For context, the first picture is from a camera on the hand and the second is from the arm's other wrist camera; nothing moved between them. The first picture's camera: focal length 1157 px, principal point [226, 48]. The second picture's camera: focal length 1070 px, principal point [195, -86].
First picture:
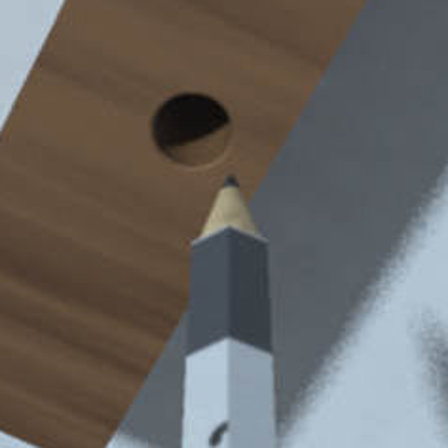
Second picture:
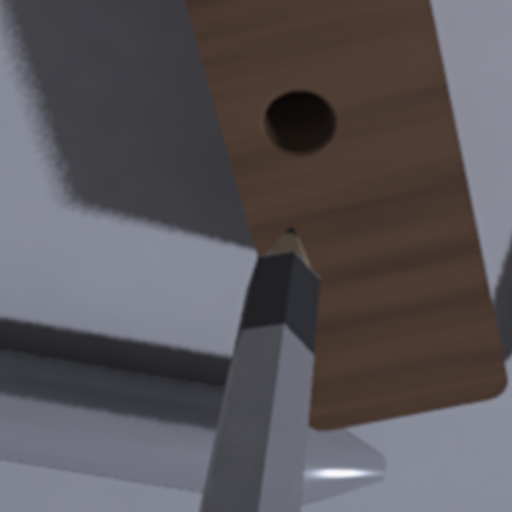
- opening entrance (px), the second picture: [298, 123]

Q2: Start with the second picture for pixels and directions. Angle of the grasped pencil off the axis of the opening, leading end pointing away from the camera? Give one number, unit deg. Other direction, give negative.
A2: 9.8

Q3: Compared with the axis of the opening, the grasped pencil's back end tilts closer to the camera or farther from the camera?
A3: closer

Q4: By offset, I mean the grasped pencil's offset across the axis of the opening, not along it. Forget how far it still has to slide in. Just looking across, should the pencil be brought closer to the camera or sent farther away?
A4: closer
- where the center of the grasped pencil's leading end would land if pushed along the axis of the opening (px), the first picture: [232, 115]
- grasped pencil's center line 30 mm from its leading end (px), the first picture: [230, 362]
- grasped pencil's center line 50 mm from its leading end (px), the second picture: [254, 476]
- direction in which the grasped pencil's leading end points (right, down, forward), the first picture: [0.01, -0.51, 0.86]
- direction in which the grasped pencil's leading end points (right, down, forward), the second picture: [0.16, -0.17, 0.97]

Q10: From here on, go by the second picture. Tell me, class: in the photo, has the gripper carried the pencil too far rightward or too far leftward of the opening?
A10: It has carried it too far leftward.

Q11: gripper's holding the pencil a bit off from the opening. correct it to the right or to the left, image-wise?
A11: to the right
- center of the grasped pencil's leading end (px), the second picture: [291, 230]
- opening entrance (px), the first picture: [192, 132]
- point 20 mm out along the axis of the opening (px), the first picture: [186, 195]
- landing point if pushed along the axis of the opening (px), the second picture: [282, 154]
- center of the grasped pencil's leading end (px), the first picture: [230, 177]
